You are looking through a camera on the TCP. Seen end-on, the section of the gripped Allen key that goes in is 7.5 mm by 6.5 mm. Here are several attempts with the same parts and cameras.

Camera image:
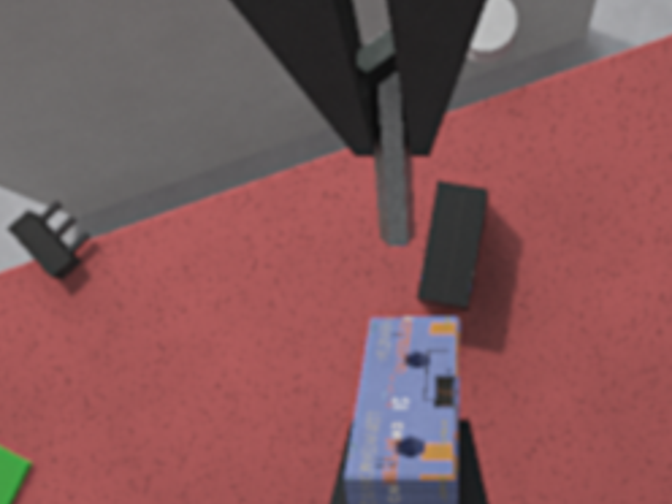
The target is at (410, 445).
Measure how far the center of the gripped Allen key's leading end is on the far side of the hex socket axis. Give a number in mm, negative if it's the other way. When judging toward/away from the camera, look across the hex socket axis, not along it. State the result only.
3.8
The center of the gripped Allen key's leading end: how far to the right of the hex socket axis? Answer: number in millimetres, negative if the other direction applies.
0.2
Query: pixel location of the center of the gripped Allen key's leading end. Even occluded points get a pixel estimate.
(397, 239)
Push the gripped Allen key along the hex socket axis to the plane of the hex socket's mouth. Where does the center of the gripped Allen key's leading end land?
(410, 435)

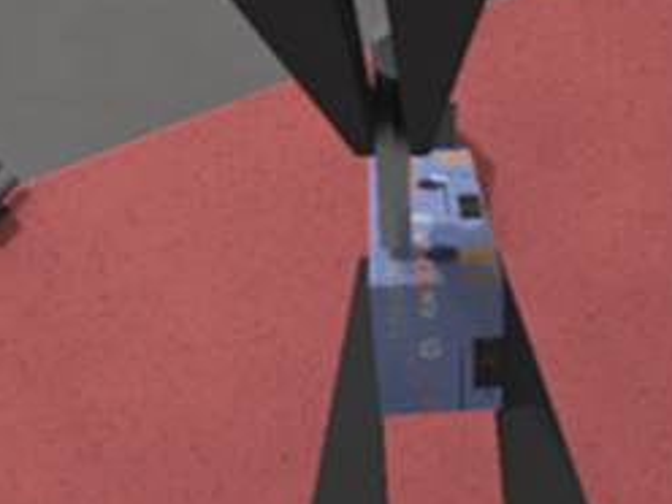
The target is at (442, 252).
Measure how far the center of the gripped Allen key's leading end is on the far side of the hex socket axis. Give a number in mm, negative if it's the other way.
-0.5
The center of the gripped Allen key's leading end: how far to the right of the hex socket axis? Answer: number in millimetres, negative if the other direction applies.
-9.5
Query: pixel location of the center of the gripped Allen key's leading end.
(395, 244)
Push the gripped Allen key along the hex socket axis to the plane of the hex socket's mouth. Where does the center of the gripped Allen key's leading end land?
(396, 255)

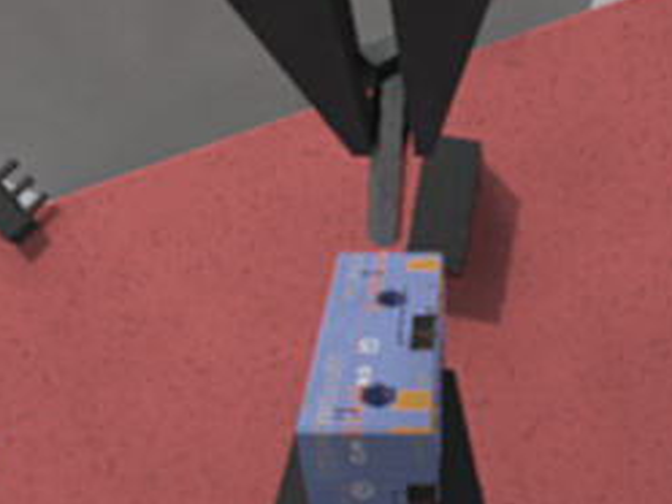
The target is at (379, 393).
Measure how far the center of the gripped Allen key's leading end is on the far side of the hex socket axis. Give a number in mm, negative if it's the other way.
24.3
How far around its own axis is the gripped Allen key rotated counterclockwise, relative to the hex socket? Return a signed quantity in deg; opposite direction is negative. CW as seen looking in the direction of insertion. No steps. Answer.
-23
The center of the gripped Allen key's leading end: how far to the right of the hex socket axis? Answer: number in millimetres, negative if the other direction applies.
3.5
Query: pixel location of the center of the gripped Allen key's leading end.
(383, 240)
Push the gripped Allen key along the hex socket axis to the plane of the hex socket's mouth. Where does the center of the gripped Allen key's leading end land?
(390, 323)

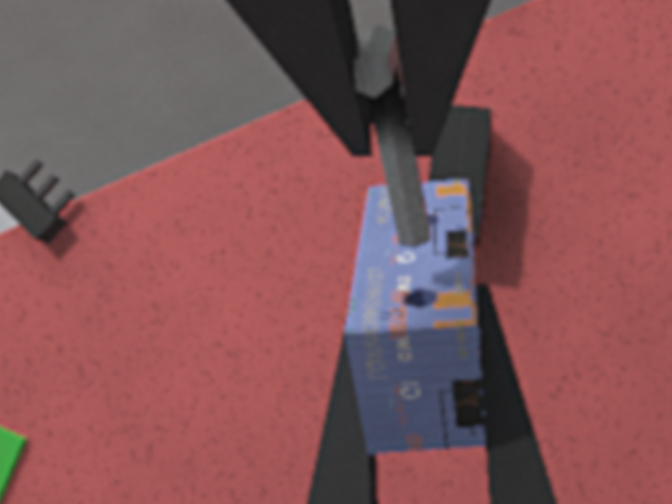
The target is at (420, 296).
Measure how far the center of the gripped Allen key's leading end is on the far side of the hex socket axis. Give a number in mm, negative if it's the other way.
5.3
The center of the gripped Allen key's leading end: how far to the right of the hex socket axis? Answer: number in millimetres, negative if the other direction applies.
0.4
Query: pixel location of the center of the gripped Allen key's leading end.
(415, 240)
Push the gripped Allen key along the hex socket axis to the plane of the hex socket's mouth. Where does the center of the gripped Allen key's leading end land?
(421, 282)

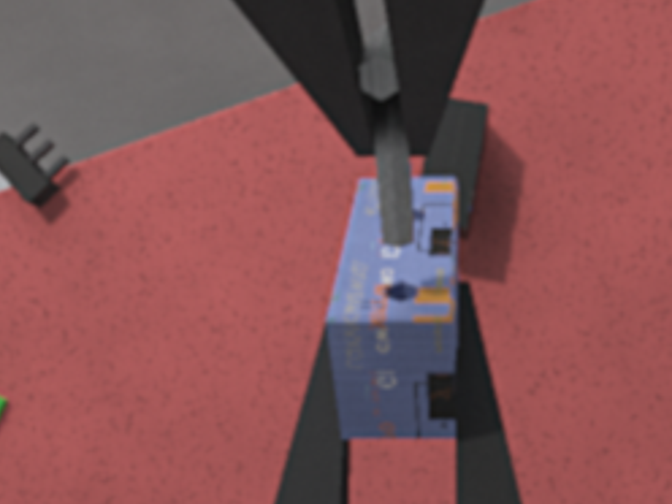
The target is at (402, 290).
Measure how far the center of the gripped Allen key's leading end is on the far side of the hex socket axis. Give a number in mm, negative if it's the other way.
0.0
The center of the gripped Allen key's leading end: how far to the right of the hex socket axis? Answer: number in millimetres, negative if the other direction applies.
0.0
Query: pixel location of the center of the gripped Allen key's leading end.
(398, 240)
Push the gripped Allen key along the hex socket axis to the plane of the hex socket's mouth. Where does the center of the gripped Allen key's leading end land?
(402, 290)

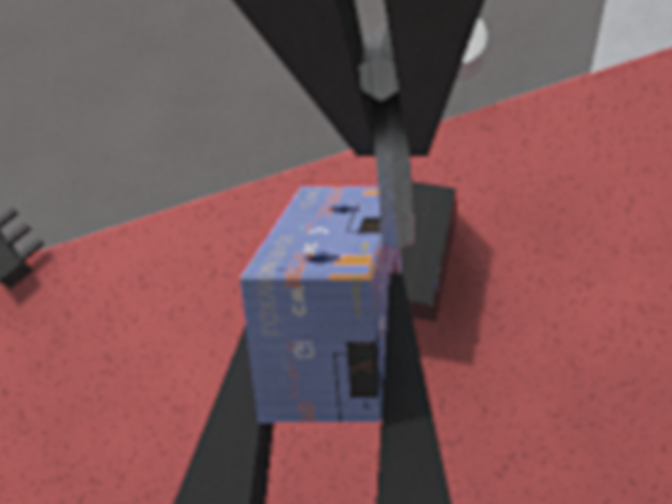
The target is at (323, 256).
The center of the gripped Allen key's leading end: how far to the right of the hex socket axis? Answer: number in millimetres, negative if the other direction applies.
15.8
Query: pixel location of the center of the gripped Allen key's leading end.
(398, 240)
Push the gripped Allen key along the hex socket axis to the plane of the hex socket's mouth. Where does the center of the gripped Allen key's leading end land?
(399, 256)

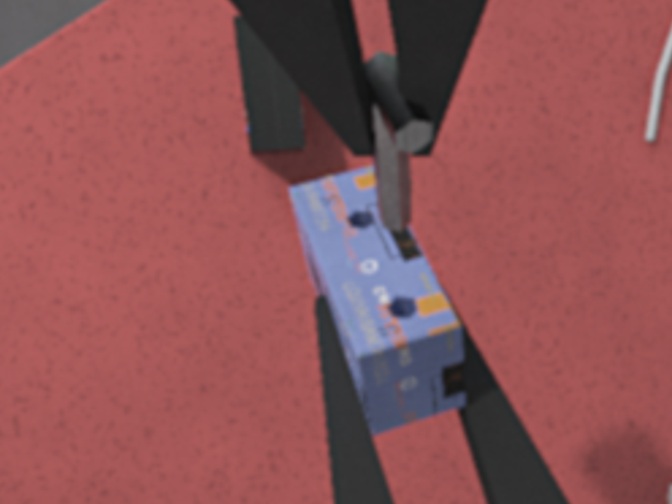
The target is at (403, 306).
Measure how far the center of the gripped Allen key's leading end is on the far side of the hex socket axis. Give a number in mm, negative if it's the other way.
-2.7
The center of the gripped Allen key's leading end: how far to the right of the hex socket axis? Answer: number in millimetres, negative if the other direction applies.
0.5
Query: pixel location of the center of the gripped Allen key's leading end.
(395, 219)
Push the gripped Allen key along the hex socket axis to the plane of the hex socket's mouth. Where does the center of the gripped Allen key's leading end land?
(406, 314)
